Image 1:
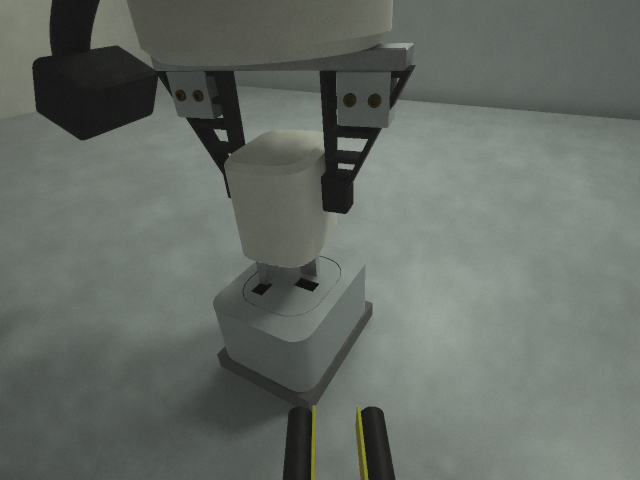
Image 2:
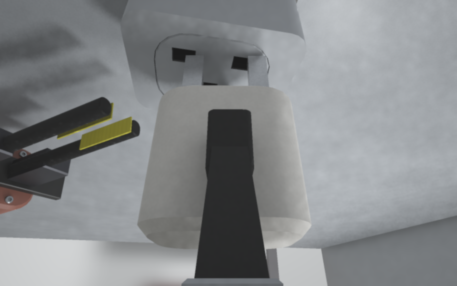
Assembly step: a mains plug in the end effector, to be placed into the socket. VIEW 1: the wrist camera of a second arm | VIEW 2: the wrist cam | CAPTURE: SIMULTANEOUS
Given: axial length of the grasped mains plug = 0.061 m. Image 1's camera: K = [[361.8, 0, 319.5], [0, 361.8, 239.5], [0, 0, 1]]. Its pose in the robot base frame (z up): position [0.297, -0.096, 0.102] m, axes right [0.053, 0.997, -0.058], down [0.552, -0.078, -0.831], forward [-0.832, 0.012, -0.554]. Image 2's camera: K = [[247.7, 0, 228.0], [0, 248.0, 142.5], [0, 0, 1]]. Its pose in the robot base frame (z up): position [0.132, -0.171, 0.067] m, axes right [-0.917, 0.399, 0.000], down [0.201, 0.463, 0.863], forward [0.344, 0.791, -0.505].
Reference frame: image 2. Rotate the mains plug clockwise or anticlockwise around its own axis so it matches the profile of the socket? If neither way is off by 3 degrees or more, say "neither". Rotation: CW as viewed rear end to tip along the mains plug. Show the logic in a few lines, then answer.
Across its tip, its midline runs from (190, 77) to (261, 78)
Matched to the socket, that would run from (189, 73) to (260, 82)
So it's rolled about 9° anticlockwise
So: Clockwise
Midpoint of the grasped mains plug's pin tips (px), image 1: (295, 270)
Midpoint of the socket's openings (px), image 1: (292, 279)
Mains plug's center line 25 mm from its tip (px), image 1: (290, 225)
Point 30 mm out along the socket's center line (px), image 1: (285, 224)
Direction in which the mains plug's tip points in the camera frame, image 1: [0.06, 0.83, 0.55]
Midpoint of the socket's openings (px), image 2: (211, 78)
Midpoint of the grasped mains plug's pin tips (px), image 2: (225, 78)
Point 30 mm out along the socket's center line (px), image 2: (208, 143)
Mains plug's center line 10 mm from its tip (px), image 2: (225, 97)
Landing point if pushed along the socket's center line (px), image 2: (225, 76)
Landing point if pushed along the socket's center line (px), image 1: (296, 271)
